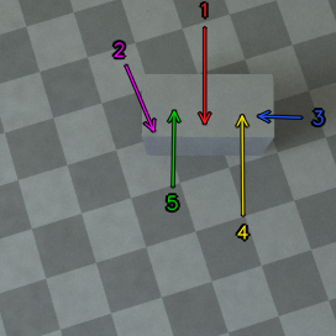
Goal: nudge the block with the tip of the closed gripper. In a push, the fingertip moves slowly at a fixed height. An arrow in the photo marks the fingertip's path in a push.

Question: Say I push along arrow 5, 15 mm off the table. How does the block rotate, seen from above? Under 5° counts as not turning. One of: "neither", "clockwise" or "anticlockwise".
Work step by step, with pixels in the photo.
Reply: The push goes from [172, 186] to [174, 111].
In the photo, it goes mostly up.
The center of mass is at [205, 117]. Projected to the push's height, it's at [204, 121].
The push's line passes left of the center of mass.
Pushing up, left of the center of mass, turns it clockwise.
Answer: clockwise
